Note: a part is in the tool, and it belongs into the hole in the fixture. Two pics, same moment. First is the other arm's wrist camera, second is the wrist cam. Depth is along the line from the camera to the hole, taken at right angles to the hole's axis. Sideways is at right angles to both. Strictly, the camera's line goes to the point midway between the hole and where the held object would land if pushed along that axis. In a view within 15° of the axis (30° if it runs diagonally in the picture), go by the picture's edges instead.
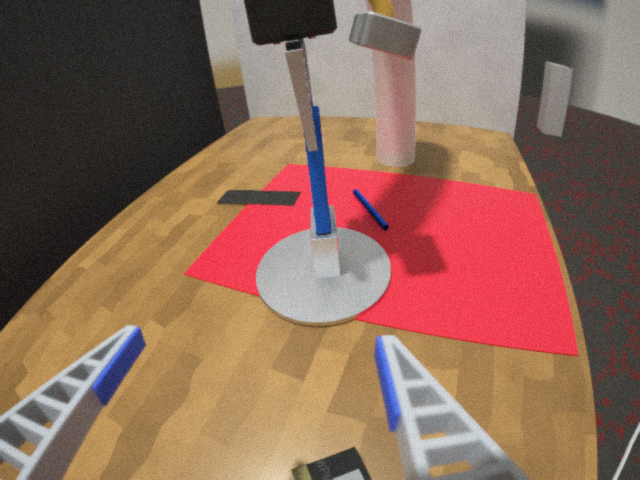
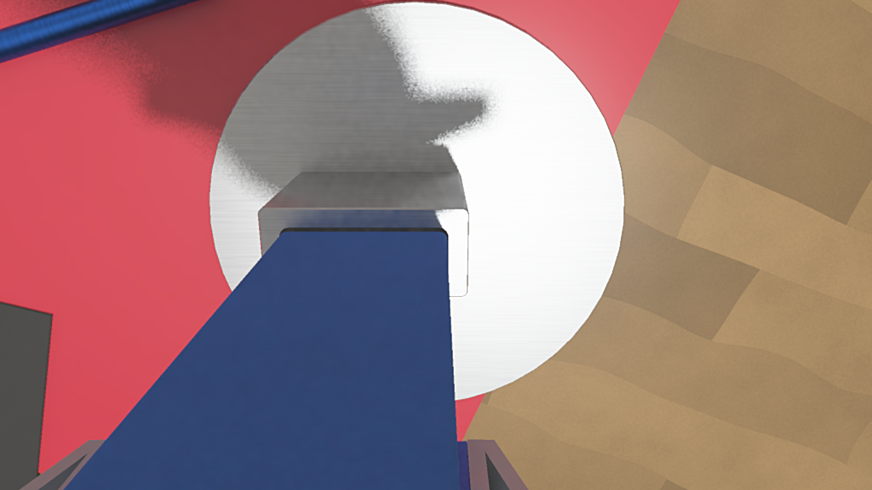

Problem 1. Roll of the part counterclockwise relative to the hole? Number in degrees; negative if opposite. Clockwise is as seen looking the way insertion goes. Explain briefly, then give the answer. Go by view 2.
Across its leading end, its midline runs from (286, 254) to (442, 255)
Matched to the hole, that would run from (286, 254) to (442, 255)
So it's rolled about 0°
So: 0
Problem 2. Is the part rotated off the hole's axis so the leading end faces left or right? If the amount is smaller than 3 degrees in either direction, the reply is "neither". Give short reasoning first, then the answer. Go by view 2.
Leading end at (364, 254)
50 mm back along its center line: (332, 344)
If it were straight, that would be at (332, 345)
The difference has a component of 0.7 px left
At about 5.73 px/mm, that's 0.7 / 5.73 = 0.1 mm
Its back end leans asin(0.1 / 50) = 0° that way
So: neither
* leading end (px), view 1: (323, 220)
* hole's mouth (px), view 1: (323, 221)
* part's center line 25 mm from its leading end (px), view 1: (320, 197)
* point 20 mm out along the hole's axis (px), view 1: (321, 203)
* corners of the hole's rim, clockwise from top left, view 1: (315, 209), (329, 208), (331, 234), (316, 235)
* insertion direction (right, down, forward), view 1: [0.09, 0.78, 0.62]
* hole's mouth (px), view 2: (364, 253)
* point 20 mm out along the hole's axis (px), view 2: (354, 281)
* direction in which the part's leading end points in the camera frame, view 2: [0.00, -0.30, 0.95]
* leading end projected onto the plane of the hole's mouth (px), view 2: (364, 253)
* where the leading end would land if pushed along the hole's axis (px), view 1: (323, 221)
